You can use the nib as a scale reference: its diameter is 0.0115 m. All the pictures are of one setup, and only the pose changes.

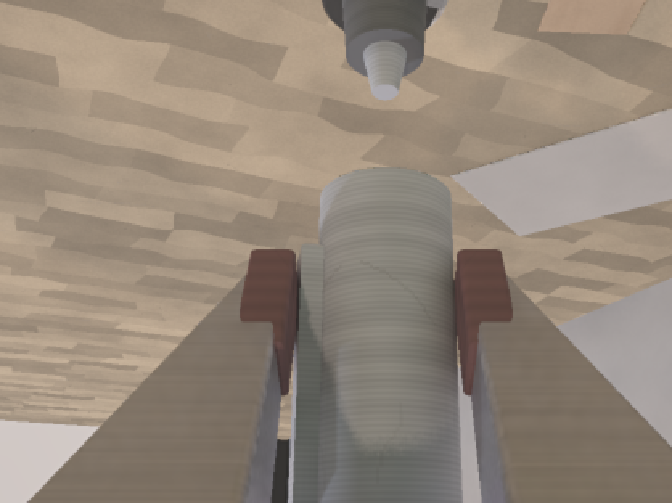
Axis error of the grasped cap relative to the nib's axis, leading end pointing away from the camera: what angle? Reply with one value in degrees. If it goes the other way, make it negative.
0
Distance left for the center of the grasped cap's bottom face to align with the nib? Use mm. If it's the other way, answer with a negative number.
0
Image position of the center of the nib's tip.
(385, 92)
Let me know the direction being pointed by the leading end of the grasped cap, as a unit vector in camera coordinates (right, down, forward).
[0.00, -0.94, 0.34]

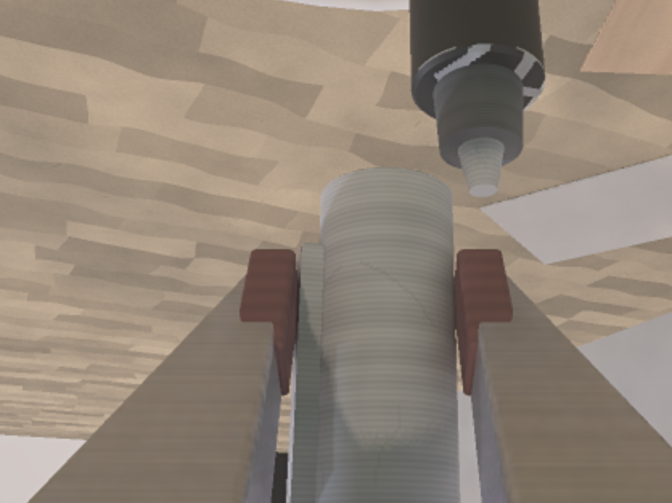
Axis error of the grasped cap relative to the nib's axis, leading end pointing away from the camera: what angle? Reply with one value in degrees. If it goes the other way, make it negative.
-1
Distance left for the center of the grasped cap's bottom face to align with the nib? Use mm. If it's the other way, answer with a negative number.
-12
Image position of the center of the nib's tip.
(483, 190)
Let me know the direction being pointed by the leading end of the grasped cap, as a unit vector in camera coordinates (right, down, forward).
[0.01, -0.95, 0.32]

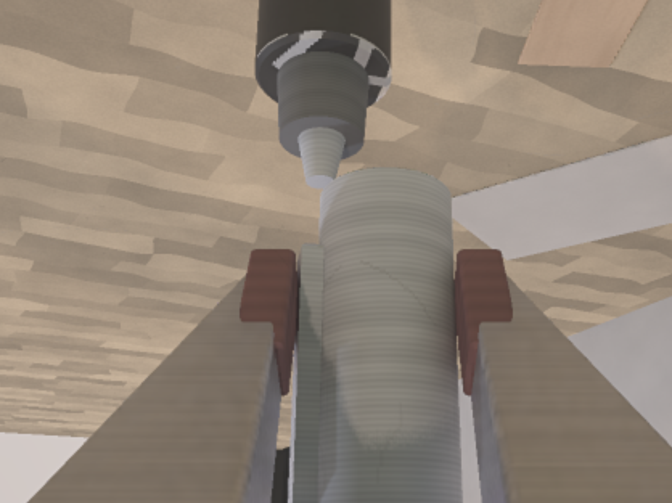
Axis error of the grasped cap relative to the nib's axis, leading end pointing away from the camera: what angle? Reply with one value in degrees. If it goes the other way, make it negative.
0
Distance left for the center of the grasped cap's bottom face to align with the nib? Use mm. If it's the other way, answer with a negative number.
+8
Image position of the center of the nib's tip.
(320, 182)
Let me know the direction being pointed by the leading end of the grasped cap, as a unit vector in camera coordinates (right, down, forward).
[0.00, -0.94, 0.34]

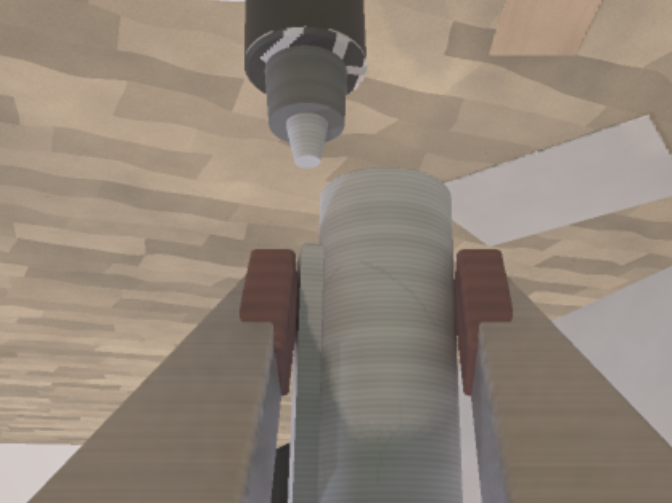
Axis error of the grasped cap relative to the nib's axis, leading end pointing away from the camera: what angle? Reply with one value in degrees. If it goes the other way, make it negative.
0
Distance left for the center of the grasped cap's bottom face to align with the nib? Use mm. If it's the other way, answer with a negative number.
+10
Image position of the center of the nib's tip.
(307, 161)
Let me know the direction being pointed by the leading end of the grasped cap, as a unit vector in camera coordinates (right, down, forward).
[0.00, -0.94, 0.34]

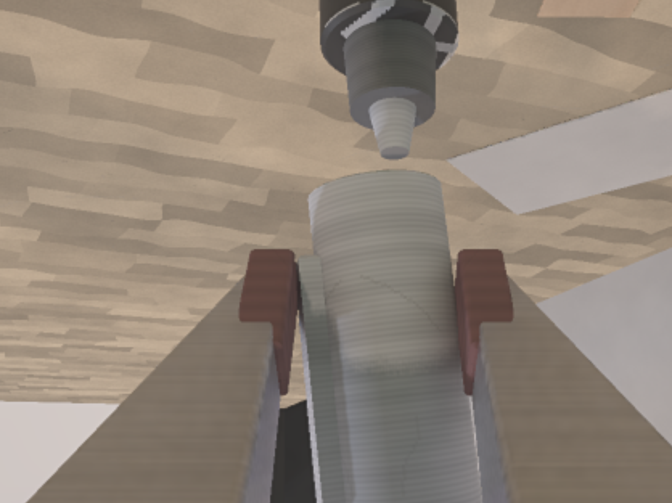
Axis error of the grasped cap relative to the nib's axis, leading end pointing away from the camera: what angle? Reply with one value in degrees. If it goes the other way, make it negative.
-8
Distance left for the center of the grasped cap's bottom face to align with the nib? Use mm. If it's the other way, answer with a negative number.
-3
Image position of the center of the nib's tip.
(394, 153)
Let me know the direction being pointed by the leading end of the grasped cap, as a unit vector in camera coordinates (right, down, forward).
[-0.11, -0.98, 0.15]

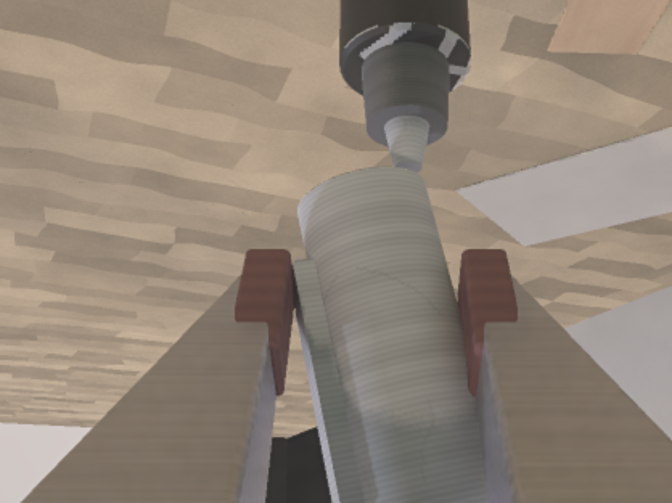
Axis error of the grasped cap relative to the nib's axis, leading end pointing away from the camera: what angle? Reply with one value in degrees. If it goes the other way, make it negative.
-1
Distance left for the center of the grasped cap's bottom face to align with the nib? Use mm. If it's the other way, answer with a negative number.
-6
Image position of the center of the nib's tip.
(408, 168)
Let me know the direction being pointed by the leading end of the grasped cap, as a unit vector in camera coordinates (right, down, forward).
[-0.22, -0.93, 0.30]
